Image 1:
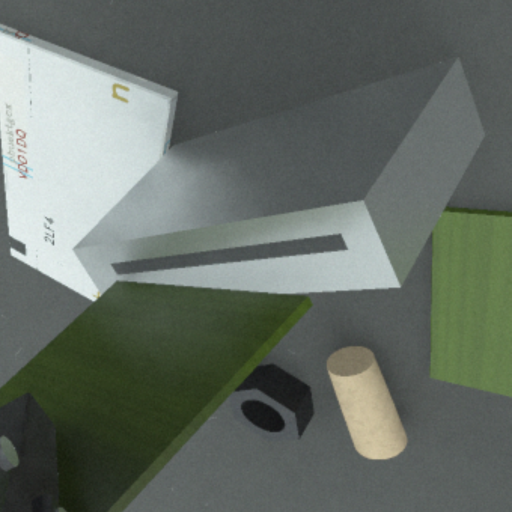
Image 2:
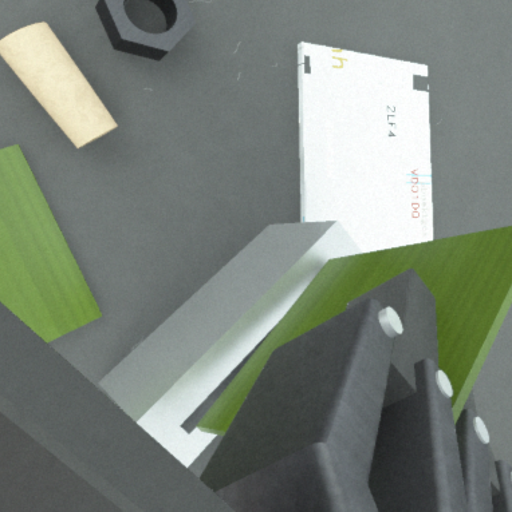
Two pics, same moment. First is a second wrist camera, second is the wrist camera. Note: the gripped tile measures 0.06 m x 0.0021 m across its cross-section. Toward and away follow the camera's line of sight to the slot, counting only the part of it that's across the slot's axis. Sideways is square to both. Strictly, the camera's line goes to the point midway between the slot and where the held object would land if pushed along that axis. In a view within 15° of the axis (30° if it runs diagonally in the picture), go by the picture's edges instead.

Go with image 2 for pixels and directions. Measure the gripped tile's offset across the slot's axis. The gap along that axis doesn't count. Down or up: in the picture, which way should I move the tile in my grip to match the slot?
down
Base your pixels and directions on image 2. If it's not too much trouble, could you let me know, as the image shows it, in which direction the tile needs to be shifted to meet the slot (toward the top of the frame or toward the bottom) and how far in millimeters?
Toward the bottom of the frame, 2 mm
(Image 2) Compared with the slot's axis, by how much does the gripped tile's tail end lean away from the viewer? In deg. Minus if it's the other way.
5
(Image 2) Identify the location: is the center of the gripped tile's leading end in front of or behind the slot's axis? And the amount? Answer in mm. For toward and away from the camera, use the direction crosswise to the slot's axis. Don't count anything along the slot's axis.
In front, 3 mm
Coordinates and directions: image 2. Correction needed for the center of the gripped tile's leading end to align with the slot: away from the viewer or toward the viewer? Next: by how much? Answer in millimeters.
Away, 3 mm
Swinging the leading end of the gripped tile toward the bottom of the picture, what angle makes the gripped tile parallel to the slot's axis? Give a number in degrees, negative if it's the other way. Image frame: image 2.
-10
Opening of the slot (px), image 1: (209, 257)
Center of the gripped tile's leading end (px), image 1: (197, 289)
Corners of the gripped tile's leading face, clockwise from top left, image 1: (118, 279), (307, 294), (311, 304), (122, 286)
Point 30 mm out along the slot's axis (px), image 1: (136, 348)
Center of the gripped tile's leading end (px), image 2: (272, 335)
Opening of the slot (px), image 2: (267, 341)
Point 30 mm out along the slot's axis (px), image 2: (316, 357)
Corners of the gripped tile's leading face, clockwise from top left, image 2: (327, 260), (331, 265), (202, 430), (196, 424)
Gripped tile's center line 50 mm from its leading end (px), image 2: (395, 330)
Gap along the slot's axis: 7 mm
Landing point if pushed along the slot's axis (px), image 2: (262, 332)
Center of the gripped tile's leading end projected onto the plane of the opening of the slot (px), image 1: (213, 270)
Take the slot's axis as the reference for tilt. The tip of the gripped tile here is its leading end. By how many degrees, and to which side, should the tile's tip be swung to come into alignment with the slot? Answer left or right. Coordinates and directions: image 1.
6 degrees, left
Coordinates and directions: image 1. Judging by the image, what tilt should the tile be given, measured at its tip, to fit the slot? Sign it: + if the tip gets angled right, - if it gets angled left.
-6°
